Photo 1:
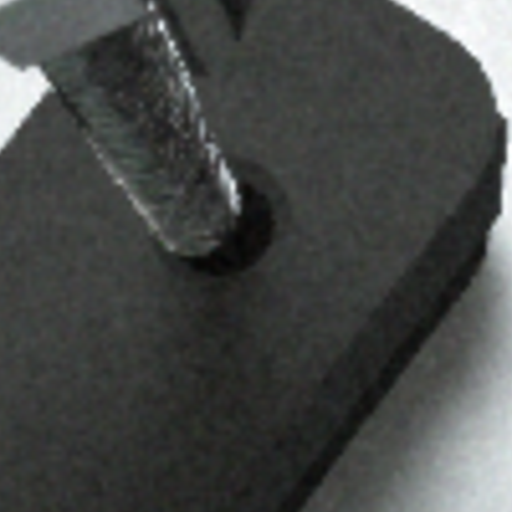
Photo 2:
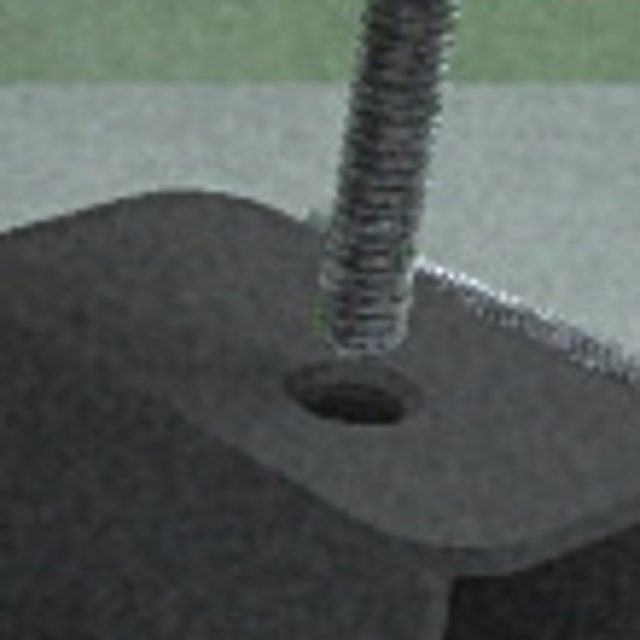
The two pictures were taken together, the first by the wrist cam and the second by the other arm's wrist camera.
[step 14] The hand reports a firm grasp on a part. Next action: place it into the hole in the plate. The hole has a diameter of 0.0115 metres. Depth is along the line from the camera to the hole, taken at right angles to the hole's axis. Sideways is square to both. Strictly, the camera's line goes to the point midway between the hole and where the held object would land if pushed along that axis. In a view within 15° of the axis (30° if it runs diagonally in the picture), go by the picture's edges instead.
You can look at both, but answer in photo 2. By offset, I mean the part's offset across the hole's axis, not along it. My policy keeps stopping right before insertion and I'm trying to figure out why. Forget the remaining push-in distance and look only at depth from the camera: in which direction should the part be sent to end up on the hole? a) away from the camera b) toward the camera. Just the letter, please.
b
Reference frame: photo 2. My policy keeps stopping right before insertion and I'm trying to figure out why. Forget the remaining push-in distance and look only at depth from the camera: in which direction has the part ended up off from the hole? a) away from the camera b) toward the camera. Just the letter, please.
a
